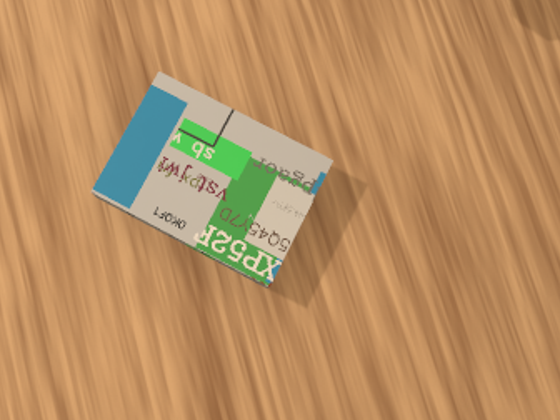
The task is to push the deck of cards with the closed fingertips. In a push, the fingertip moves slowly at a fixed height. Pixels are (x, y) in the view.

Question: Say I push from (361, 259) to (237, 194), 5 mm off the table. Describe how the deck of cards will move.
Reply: It slides along with almost no turn.

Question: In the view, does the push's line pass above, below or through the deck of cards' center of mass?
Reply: Through it

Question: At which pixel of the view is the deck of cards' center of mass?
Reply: (212, 179)

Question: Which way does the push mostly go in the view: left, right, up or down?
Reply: left
